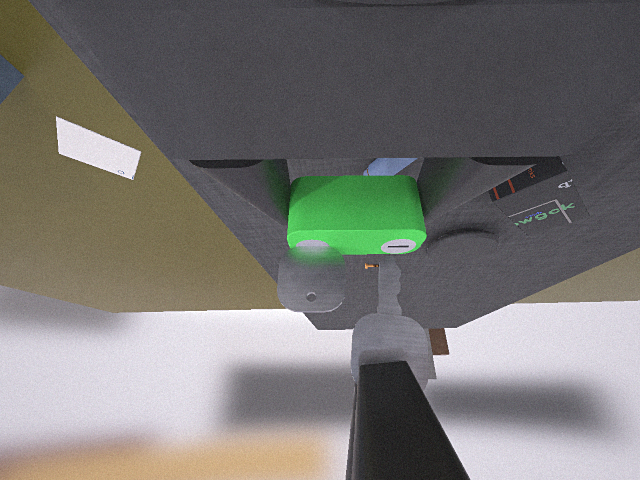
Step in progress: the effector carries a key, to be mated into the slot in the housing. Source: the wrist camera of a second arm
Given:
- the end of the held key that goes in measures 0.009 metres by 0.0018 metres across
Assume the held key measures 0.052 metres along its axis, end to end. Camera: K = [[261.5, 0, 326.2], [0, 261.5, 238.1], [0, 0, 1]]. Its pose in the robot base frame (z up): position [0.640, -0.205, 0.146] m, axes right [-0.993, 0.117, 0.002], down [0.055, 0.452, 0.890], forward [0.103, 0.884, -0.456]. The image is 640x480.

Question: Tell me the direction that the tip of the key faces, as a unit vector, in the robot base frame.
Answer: [-0.11, -0.09, -0.99]

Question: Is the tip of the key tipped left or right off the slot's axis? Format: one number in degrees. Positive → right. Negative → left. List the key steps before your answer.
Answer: Tip at [390, 256]
30 mm back along its center line: [389, 330]
If it were straight, that would be at [398, 330]
The difference has a component of 9.9 px left
At about 2.7 px/mm, that's 9.9 / 2.7 = 3.7 mm
Its tail end leans asin(3.7 / 30) = 7° that way, so its tip points right
Answer: 7

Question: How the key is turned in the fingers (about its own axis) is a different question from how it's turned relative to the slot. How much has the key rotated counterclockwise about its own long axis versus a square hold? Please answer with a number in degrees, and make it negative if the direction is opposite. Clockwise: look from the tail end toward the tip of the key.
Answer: -1

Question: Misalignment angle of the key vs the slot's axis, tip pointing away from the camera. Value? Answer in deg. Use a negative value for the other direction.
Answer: -4

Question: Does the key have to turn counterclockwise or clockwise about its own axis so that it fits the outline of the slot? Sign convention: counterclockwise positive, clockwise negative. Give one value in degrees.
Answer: 0

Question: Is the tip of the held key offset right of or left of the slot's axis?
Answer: left

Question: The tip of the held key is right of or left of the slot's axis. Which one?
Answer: left

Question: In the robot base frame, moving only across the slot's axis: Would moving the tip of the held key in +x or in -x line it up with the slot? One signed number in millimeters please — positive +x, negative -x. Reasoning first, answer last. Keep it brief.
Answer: Move right ≈ 3.9 mm, along [-0.99, -0.16, 0.00]
Move away from the camera ≈ 2.5 mm, along [-0.16, 0.99, -0.01]
x: 3.9 × -0.99 + 2.5 × -0.16 = -4.3 mm
Answer: -4.3

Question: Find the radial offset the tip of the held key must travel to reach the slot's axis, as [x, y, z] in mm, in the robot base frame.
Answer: [-4.3, 1.8, 0.0]

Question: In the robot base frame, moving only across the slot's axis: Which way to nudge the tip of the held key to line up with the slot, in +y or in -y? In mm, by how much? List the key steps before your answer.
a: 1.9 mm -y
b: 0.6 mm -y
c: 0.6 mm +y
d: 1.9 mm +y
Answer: Move right ≈ 3.9 mm, along [-0.99, -0.16, 0.00]
Move away from the camera ≈ 2.5 mm, along [-0.16, 0.99, -0.01]
y: 3.9 × -0.16 + 2.5 × 0.99 = 1.9 mm
Answer: d

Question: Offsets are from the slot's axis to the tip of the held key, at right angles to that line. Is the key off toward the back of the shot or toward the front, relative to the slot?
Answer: Toward the front

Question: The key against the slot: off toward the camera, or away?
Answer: toward the camera

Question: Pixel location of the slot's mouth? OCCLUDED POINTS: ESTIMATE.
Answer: [398, 246]

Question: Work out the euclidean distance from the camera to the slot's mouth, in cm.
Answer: 11.9 cm

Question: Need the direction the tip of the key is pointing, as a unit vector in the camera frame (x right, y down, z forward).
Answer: [0.10, -0.93, 0.36]

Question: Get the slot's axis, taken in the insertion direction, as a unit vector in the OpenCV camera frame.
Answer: [0.00, -0.89, 0.45]

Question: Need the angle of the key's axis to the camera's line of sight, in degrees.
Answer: 72

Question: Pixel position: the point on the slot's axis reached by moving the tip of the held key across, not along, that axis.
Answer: [399, 257]

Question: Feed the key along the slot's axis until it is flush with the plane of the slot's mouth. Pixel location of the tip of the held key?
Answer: [388, 245]

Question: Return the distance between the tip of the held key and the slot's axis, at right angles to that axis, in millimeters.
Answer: 4.6
